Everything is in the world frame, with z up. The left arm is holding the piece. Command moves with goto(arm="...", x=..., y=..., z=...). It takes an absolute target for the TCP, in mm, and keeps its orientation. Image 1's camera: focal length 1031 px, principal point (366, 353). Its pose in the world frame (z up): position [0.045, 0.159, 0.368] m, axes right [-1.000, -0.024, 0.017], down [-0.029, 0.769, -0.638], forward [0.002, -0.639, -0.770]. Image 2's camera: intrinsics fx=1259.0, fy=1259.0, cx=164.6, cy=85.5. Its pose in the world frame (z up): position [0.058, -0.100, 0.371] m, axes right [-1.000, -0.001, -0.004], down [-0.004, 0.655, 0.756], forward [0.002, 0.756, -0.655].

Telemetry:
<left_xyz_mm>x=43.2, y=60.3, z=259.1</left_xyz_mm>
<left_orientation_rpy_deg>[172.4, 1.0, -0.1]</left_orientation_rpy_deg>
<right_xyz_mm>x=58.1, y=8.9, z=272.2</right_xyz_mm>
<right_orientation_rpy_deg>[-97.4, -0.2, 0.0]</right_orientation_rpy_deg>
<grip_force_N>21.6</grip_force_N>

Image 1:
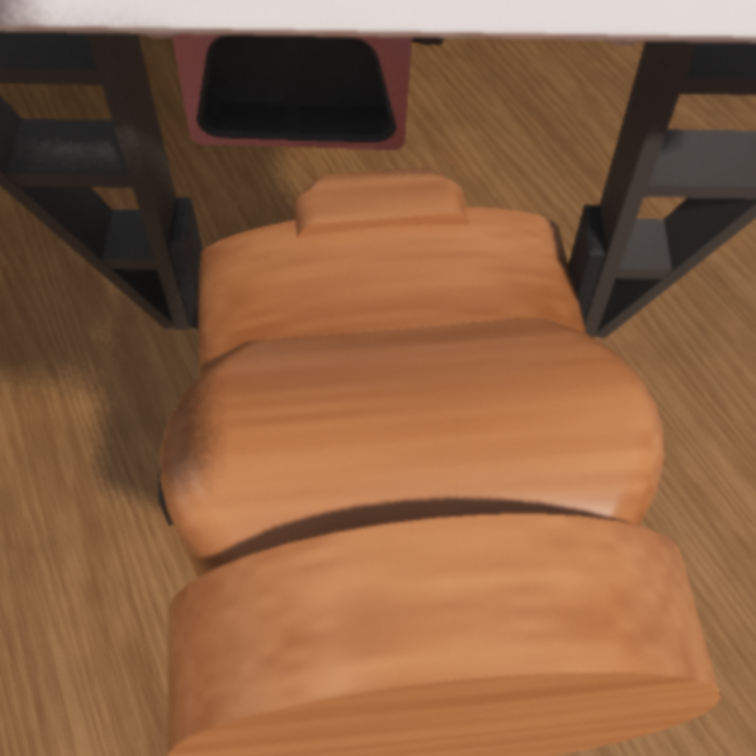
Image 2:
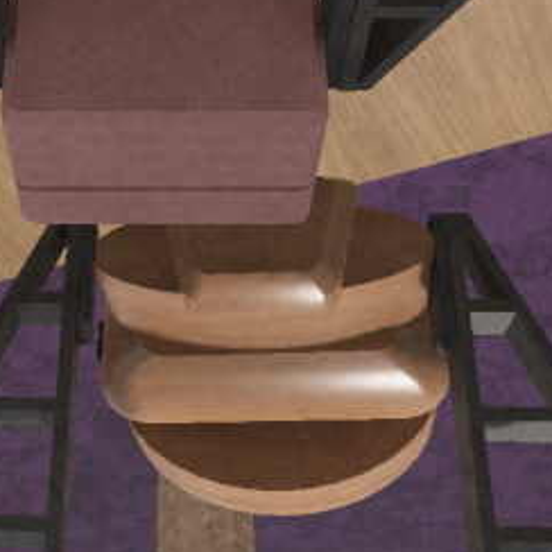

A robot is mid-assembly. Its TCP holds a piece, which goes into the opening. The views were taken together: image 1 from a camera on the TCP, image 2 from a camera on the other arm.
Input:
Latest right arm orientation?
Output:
[-97.4, -0.2, 0.0]
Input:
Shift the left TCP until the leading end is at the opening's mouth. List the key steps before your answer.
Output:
Now at x=43.2, y=60.3, z=259.1
Move by x=13.0, y=-23.4, z=2.4
x: 43.2 + 13.0 = 56.2
y: 60.3 - 23.4 = 36.9
z: 259.1 + 2.4 = 261.5
So: goto(arm="left", x=56.2, y=36.9, z=261.5)
